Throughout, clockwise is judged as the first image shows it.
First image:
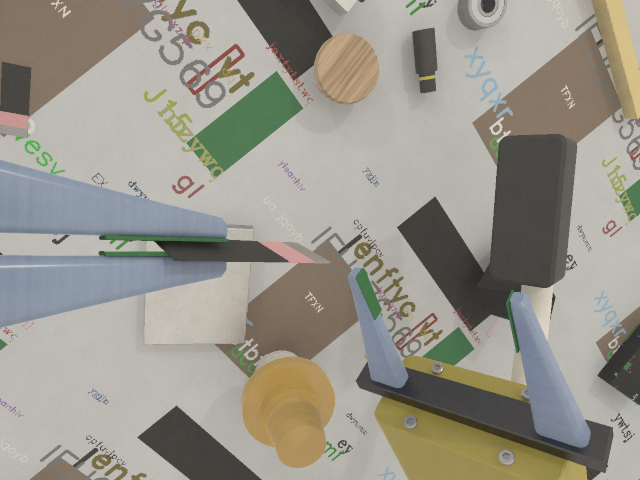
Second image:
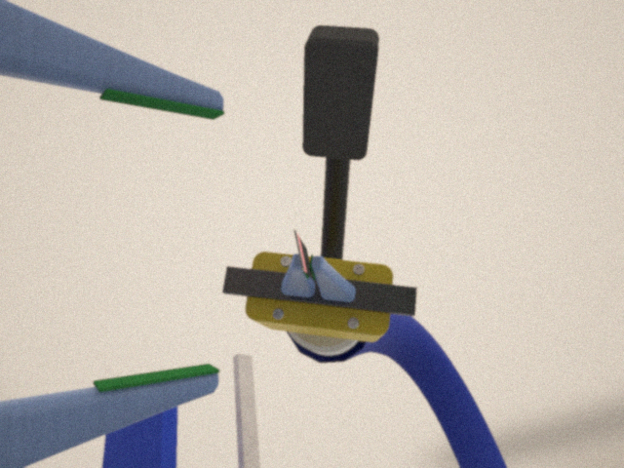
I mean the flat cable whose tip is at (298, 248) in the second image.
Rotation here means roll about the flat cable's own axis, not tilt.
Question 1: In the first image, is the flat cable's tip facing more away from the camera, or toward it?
Away

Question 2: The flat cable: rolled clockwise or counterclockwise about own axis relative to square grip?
Clockwise

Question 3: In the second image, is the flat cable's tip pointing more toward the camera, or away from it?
Toward

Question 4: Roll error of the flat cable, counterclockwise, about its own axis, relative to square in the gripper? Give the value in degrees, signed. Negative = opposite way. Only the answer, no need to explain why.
-19
